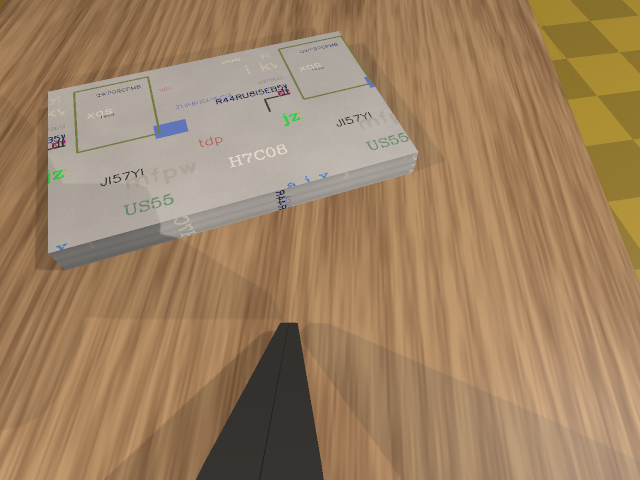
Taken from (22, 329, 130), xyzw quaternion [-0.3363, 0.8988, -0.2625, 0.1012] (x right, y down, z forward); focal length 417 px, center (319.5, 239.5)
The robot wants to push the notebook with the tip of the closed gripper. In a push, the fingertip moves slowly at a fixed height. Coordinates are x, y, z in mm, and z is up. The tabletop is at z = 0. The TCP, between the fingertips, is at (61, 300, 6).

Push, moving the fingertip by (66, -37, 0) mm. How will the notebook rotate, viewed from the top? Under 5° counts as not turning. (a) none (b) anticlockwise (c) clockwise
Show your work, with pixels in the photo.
The push goes from (289, 327) to (233, 159).
In the photo, it goes mostly up.
The center of mass is at (224, 130).
The push's line passes through the center of mass.
Pushing up, through the center of mass, slides it with almost no turn.
Answer: a
